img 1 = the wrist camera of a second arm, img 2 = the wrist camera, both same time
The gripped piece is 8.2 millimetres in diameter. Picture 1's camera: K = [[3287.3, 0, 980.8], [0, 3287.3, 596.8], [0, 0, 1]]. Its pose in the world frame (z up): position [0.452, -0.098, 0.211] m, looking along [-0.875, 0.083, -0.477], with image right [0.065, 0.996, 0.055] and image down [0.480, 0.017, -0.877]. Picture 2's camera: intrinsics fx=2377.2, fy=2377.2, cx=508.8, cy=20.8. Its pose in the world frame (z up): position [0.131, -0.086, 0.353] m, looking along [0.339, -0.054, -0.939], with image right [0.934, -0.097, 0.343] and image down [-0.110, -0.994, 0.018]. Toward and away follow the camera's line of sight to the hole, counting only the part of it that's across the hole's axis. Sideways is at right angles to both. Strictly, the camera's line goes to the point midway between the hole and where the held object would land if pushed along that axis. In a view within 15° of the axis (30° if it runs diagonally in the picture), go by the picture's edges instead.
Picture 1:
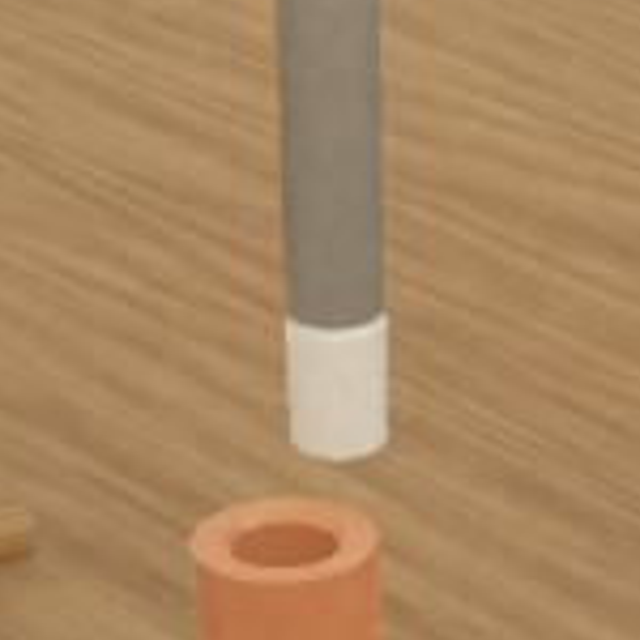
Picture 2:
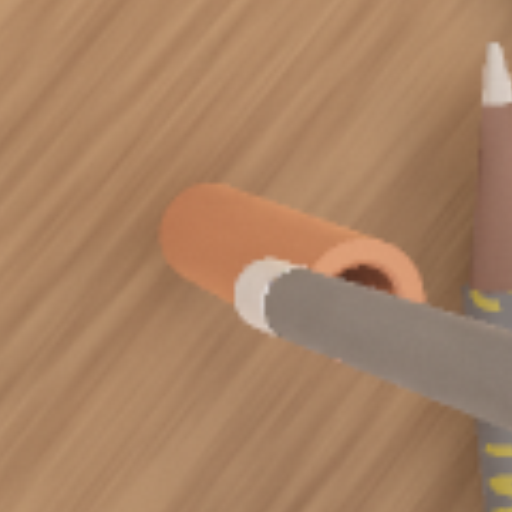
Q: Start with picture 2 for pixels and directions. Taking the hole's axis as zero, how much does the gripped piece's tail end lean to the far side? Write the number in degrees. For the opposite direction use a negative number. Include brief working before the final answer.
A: If it were straight, the gripped piece would be seen about 16° from end-on
It's seen about 18° from end-on
Its tail end leans 18 - 16 = 2° to the far side, so its leading end points to the near side
Answer: 2

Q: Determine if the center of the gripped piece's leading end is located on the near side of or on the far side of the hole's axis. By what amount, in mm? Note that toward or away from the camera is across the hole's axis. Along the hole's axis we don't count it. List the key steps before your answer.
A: Picture 2: leading end at [265, 293], hole at [363, 302]
Picture 1: leading end at [339, 445], hole at [284, 539]
Let g be the gap along the axis, d the offset away from picture 2's camera, and s the offset downward in picture 2
s ≈ 3.9 mm
In picture 2 it looks -10.8 mm out along the axis: 0.31 g + 0.95 d - 0.02 s = -10.8
In picture 1 it looks 7.8 mm out along the axis: 0.89 g - 0.35 d + 0.3 s = 7.8
Solving: g = 2.7 mm, d = -12.2 mm
Answer: near side, 12.2 mm

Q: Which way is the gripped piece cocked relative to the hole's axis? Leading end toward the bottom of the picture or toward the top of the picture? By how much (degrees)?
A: down, 2°

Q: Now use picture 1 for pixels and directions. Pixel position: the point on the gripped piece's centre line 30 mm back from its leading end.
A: [330, 121]

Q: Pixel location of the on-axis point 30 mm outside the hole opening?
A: [266, 202]

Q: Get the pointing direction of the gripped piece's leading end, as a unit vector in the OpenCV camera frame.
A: [-0.08, 0.86, 0.51]

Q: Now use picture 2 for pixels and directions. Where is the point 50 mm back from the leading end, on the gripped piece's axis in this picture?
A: [412, 345]

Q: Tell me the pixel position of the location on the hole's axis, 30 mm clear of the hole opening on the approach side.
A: [442, 338]

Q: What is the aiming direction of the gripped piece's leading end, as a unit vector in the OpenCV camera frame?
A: [-0.38, 0.01, 0.93]

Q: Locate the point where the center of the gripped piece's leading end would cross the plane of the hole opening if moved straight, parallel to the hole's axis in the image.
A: [260, 290]

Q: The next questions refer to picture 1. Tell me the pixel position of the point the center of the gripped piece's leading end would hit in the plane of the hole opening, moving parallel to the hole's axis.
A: [340, 473]

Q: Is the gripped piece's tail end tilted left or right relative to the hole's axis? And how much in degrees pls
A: right, 1°

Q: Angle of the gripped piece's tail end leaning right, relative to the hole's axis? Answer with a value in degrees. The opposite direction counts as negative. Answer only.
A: 1

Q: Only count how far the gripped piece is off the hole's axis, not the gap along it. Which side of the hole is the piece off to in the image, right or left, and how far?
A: Right, 4.9 mm
